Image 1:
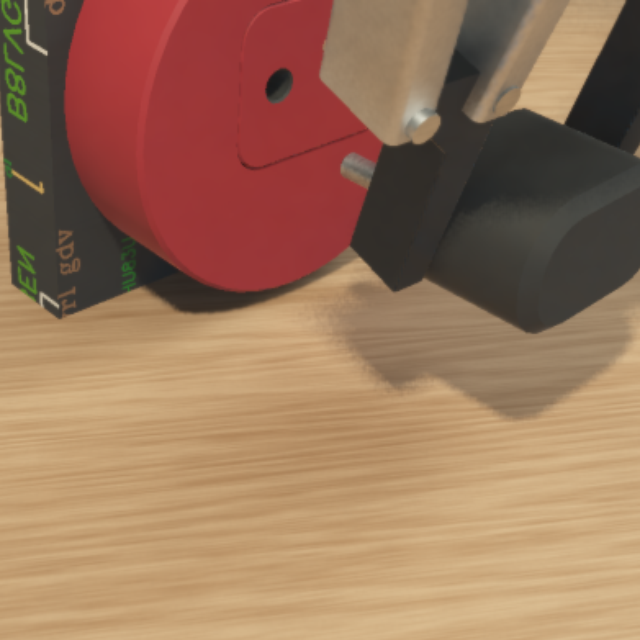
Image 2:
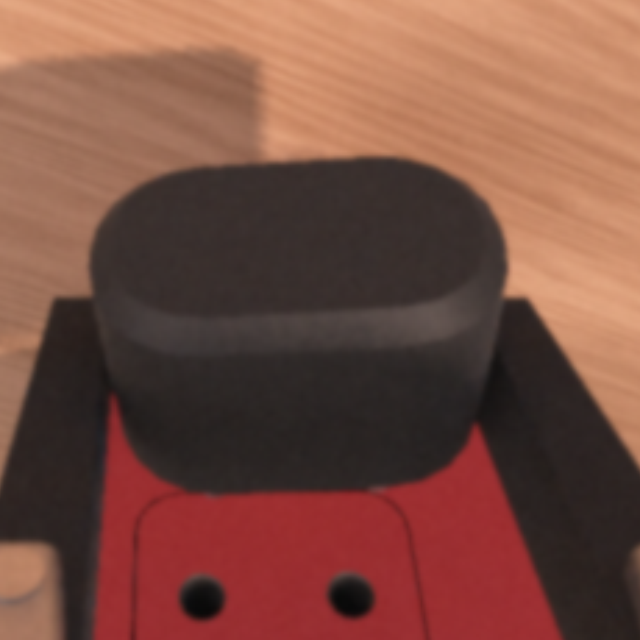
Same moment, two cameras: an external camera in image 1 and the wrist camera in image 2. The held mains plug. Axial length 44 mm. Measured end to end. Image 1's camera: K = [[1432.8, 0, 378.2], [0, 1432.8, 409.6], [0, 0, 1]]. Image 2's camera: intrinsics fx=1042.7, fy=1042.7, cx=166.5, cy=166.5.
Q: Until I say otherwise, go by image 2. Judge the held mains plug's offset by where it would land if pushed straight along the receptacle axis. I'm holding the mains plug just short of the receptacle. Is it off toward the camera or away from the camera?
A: It's off away from the camera.

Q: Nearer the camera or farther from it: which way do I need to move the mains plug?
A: Nearer the camera.

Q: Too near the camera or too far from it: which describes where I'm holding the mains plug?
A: Too far from it.

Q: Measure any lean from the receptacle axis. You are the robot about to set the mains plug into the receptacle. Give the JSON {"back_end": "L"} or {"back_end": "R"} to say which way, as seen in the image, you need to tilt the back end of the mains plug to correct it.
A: {"back_end": "R"}

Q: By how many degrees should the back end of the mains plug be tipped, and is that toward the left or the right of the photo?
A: 3°, toward the right.

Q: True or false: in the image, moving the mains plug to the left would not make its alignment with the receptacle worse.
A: True
